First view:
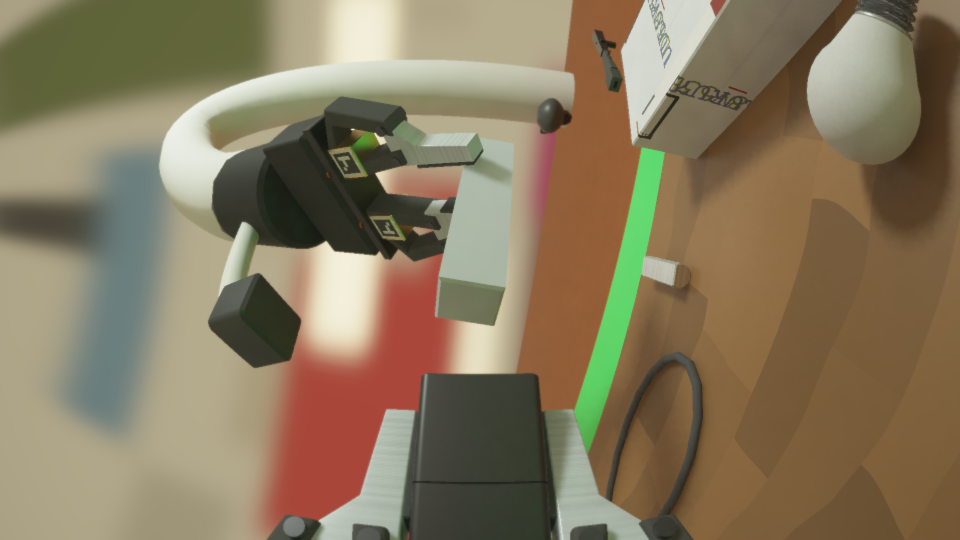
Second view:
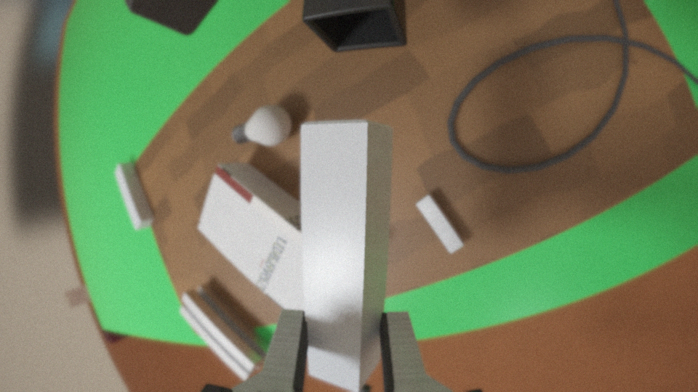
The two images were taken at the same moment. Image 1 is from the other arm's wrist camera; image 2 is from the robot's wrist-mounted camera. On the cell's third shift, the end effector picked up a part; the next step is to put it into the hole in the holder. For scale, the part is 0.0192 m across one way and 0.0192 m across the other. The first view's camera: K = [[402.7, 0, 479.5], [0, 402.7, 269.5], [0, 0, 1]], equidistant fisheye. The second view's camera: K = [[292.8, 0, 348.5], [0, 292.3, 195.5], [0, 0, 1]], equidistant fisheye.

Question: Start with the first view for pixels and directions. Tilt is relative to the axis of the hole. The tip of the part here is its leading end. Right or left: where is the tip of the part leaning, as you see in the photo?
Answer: left
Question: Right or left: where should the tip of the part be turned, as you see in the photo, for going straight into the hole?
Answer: right
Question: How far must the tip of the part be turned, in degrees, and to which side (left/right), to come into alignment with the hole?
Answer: 5 degrees, right
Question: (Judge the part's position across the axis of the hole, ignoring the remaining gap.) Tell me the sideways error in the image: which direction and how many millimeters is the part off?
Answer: Left, 3.6 mm
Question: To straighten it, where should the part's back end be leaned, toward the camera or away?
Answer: It should be leaned away from the camera.
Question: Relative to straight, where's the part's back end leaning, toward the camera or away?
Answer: It's leaning toward the camera.
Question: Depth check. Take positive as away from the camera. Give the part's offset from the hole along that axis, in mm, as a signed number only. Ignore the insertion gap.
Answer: -1.0
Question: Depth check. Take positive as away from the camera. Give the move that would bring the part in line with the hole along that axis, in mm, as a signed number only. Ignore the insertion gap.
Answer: +1.0
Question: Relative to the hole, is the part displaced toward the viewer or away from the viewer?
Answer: Toward the viewer
